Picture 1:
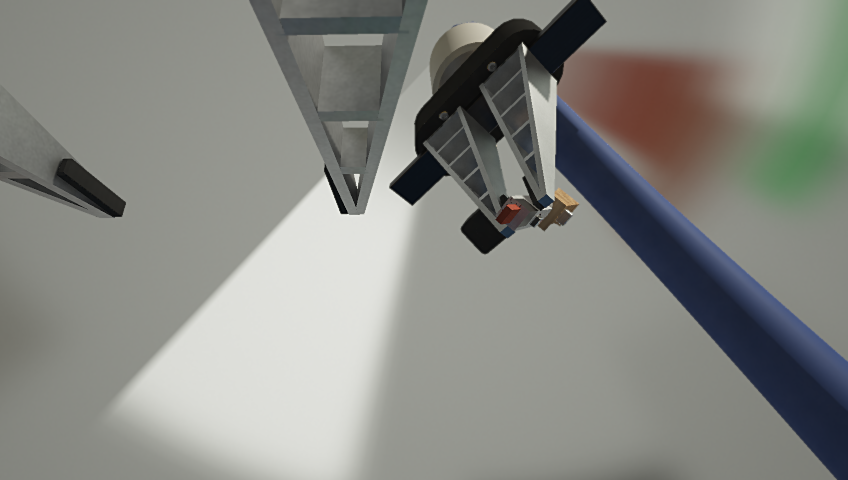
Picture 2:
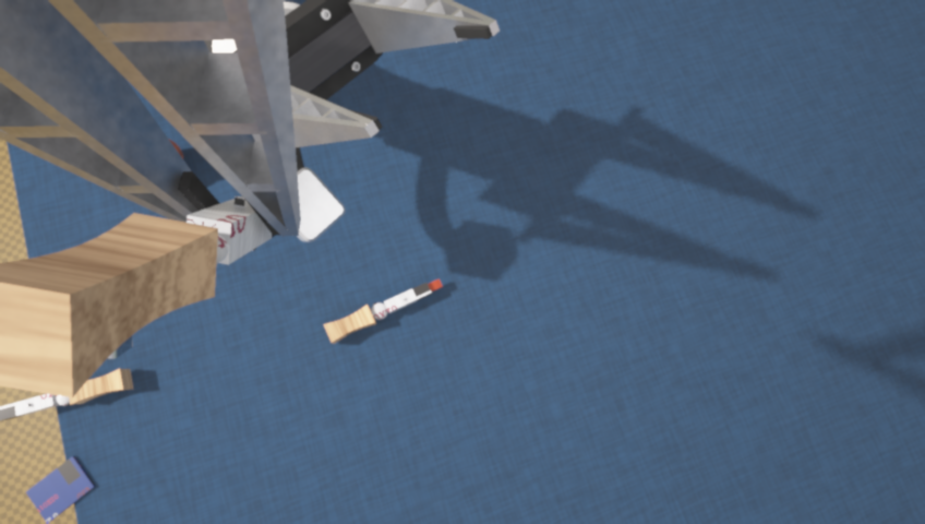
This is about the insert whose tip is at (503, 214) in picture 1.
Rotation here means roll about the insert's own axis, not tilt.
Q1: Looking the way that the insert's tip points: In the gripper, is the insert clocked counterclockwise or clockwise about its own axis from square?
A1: clockwise
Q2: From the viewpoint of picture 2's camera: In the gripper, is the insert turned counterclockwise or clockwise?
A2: clockwise
